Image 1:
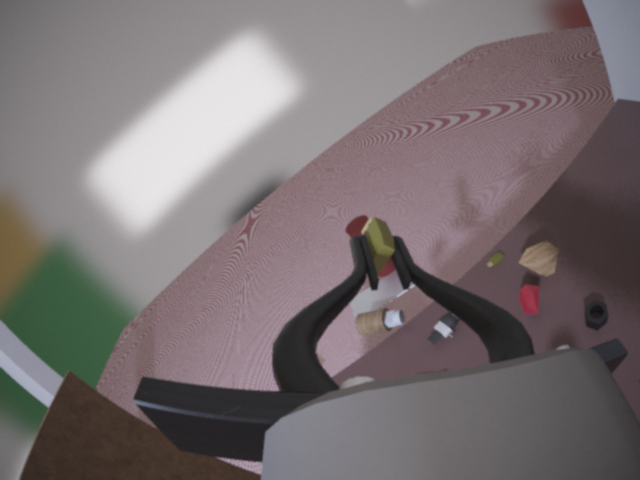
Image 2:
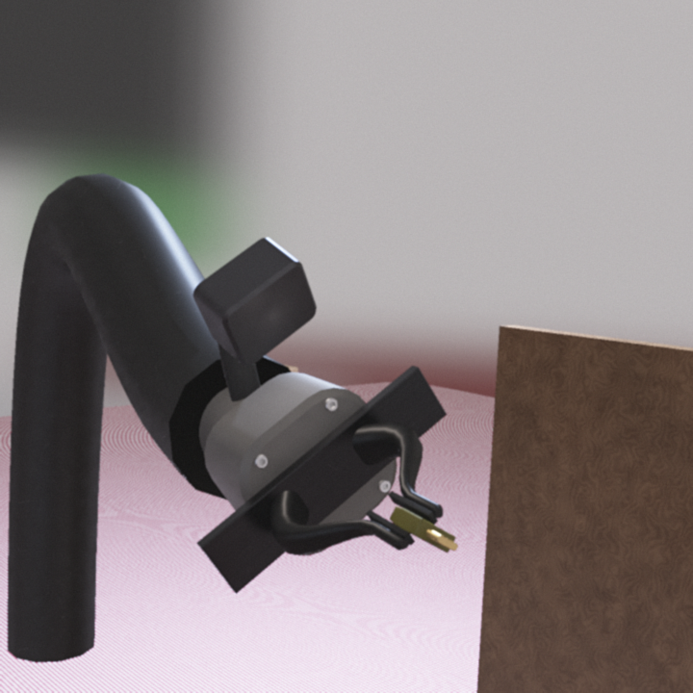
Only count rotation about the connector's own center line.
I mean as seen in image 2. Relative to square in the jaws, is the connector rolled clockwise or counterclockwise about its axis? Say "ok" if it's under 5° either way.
counterclockwise
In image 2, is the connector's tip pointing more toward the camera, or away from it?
toward
